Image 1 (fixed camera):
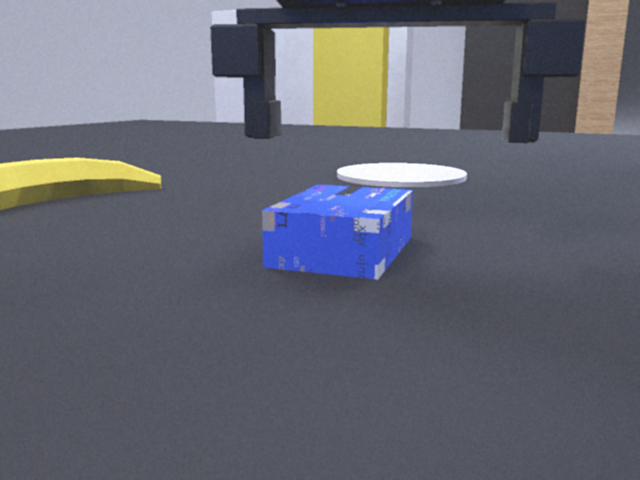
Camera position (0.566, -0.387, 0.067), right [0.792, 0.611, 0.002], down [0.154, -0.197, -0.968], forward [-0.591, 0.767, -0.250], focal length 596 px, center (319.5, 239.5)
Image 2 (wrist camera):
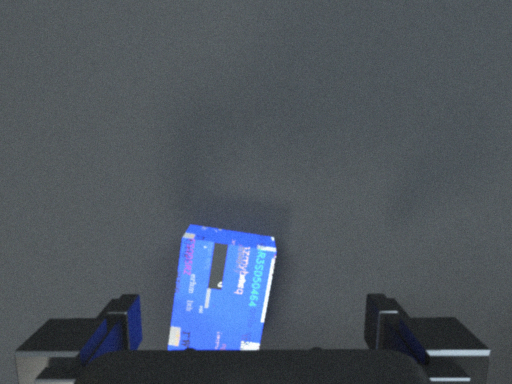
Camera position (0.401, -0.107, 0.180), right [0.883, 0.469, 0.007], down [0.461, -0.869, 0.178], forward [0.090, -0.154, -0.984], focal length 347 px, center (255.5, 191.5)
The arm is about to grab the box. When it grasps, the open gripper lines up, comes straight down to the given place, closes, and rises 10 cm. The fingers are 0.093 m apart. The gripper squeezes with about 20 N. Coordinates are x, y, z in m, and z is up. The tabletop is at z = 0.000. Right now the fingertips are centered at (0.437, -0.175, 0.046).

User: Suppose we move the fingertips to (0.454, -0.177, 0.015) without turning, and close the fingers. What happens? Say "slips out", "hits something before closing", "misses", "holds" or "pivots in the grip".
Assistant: hits something before closing

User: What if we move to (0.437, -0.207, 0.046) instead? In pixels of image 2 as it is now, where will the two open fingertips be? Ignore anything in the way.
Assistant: (110, 377) and (326, 376)

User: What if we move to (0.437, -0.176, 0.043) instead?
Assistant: (143, 314) and (360, 313)

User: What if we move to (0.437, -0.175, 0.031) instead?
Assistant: (152, 299) and (354, 299)
